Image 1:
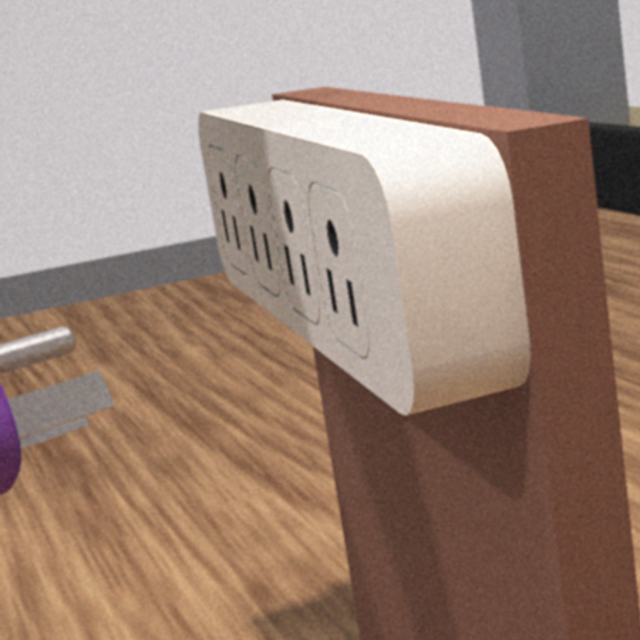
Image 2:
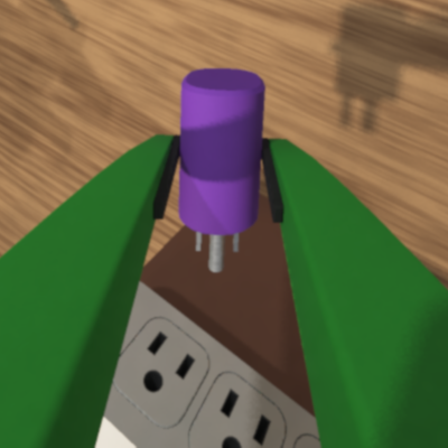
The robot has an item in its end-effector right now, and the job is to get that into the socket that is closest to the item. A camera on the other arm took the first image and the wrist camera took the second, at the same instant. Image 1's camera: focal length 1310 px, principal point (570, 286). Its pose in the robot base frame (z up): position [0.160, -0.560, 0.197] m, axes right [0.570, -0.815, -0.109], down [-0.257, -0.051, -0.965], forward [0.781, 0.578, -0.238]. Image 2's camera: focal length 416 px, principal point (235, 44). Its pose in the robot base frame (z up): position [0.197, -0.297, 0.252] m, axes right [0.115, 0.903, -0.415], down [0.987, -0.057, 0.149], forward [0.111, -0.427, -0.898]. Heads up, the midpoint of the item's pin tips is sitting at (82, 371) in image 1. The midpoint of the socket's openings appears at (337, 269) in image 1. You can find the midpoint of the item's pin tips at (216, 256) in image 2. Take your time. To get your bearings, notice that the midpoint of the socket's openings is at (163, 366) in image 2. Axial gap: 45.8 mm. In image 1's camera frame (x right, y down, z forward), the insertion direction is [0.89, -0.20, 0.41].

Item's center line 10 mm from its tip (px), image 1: (25, 389)
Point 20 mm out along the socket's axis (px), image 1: (227, 291)
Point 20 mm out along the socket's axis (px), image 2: (179, 327)
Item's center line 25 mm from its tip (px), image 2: (219, 187)
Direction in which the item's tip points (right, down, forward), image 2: [-0.04, 0.98, 0.17]
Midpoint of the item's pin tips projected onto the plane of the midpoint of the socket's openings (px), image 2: (177, 347)
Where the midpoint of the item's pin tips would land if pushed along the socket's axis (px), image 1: (343, 314)

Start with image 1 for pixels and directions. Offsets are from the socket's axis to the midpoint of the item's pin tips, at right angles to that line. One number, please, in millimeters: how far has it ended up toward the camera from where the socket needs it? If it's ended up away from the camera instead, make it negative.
-2.4 mm

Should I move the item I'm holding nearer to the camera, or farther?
I should move it nearer.

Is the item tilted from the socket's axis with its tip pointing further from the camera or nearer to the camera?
Further

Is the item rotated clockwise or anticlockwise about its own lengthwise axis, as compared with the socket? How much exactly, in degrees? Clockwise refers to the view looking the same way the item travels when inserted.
Anticlockwise, 25°

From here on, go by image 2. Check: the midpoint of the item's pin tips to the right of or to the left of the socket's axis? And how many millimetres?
Right, 2.0 mm

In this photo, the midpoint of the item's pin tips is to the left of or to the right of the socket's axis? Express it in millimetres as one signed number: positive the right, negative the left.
2.0

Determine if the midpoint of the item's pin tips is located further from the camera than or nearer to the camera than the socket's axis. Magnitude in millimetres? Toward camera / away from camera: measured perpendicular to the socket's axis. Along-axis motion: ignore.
Further, 8.3 mm

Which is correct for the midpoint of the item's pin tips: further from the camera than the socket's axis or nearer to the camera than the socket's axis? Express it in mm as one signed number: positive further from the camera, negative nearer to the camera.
8.3
